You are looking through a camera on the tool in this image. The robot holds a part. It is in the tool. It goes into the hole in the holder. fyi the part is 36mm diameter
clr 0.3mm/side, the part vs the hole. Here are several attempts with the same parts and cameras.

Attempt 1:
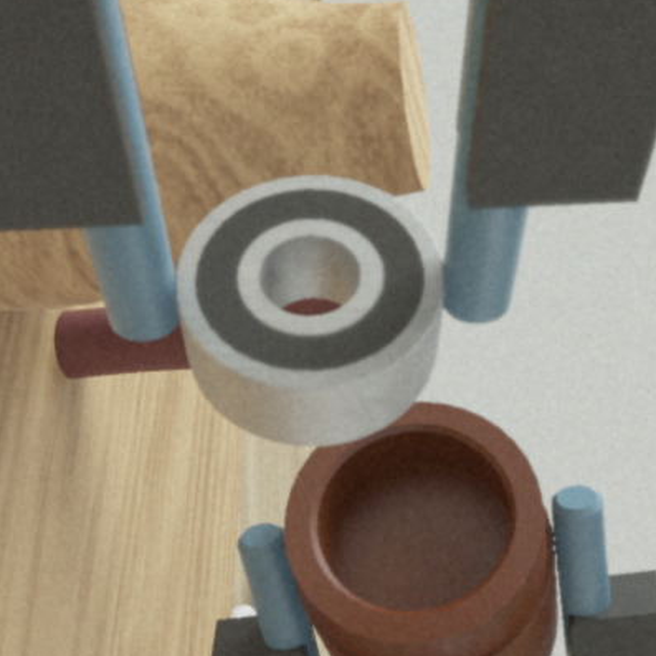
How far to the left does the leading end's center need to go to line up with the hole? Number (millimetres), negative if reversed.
-6
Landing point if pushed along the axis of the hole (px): (377, 517)

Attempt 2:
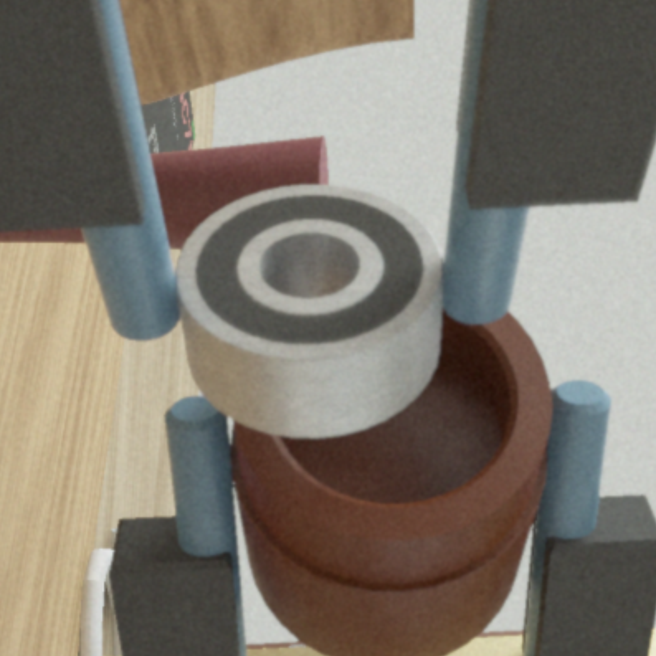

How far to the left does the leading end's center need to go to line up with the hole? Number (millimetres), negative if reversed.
-12

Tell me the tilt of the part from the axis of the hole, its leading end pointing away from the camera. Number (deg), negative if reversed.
-11

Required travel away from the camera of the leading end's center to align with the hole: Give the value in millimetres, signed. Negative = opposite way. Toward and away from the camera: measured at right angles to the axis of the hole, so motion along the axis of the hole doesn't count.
0
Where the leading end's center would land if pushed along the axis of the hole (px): (315, 389)

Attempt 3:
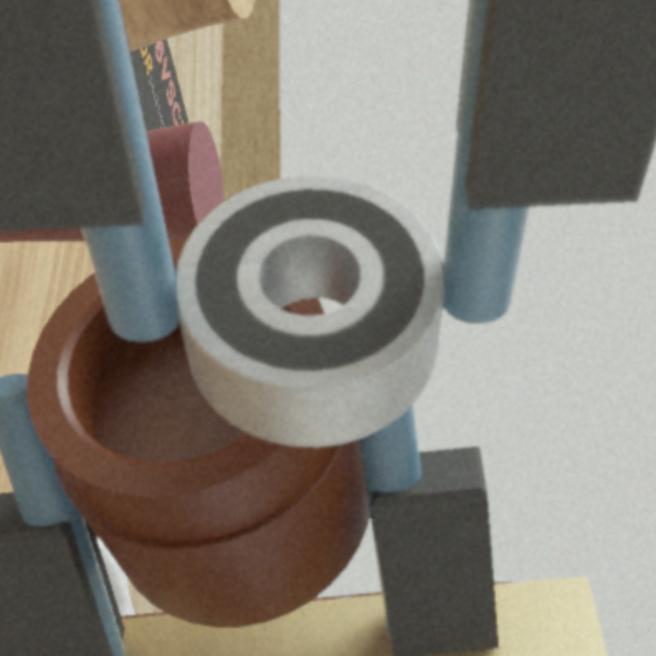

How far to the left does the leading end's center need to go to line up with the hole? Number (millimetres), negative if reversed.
20

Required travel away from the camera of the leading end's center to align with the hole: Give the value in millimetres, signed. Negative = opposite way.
14
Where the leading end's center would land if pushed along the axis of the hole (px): (325, 383)

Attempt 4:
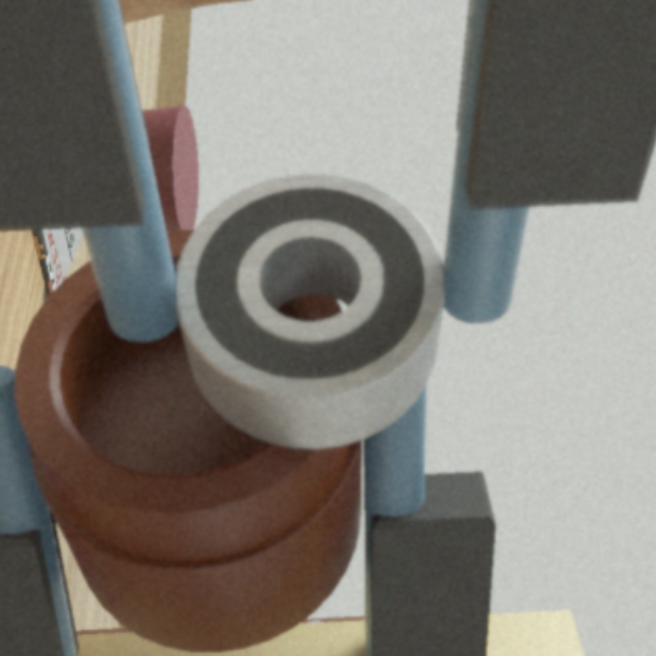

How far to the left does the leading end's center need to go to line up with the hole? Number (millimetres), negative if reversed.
19

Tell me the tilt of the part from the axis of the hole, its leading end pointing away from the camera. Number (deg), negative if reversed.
4
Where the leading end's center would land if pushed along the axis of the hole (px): (313, 345)

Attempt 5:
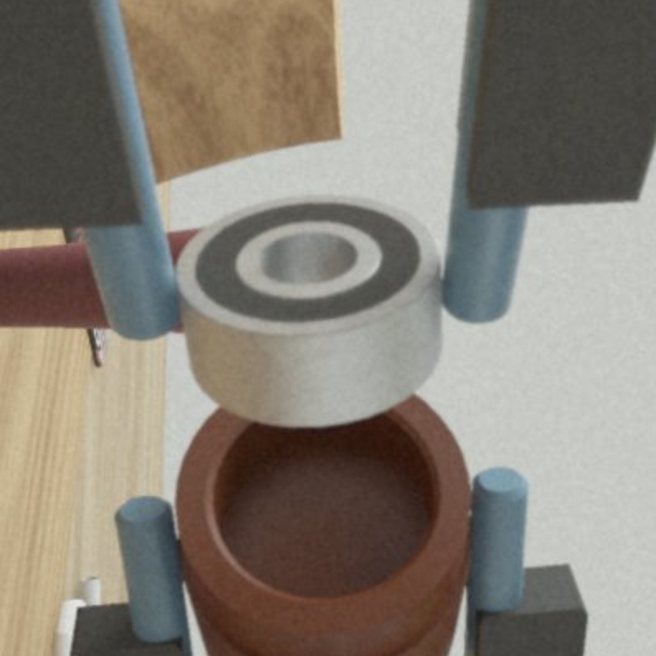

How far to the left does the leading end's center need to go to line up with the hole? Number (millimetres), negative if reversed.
0

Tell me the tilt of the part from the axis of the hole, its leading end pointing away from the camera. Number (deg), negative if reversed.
-20

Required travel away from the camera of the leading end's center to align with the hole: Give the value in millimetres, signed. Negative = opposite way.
-5
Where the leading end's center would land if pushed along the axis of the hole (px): (321, 460)

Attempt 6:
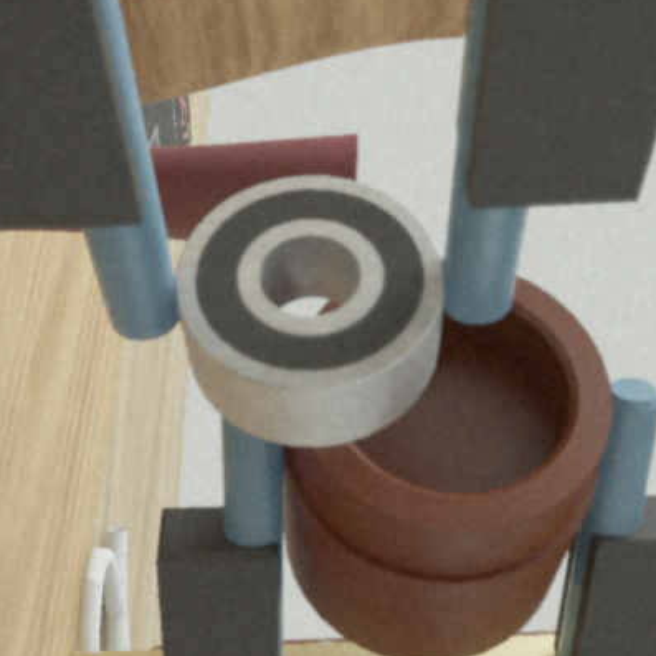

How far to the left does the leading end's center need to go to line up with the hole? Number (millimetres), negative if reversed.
-21

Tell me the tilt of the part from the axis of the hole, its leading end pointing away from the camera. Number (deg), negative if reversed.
1
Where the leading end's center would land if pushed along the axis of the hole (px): (311, 378)

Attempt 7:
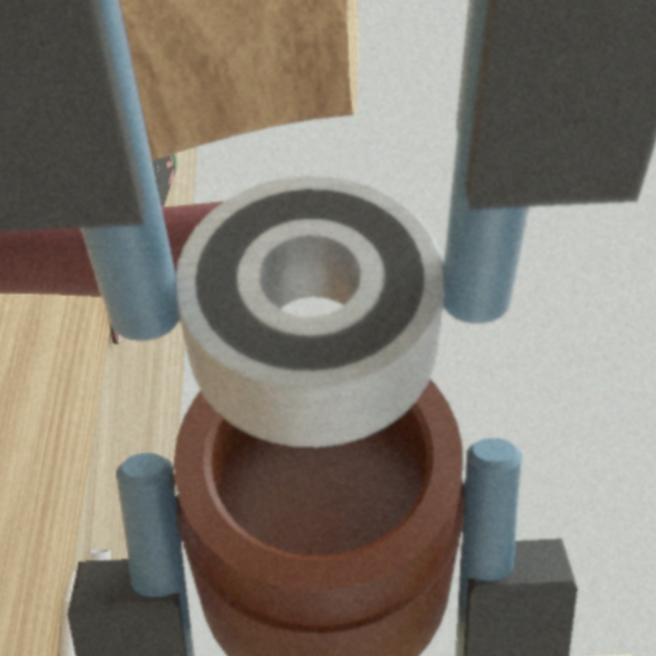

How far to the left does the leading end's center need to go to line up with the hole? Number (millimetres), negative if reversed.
0

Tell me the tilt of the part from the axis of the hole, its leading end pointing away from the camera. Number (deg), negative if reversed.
0

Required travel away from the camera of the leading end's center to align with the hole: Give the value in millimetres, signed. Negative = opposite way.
0
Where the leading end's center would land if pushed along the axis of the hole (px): (318, 451)

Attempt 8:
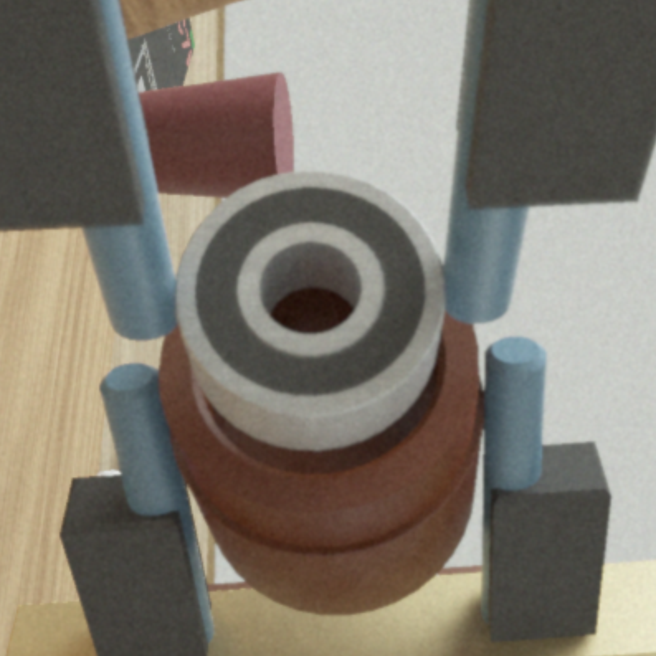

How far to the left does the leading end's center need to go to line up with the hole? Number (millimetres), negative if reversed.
0

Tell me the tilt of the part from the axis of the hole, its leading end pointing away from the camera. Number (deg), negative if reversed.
6

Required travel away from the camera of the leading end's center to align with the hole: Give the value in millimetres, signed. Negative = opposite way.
0
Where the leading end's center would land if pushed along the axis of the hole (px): (318, 359)
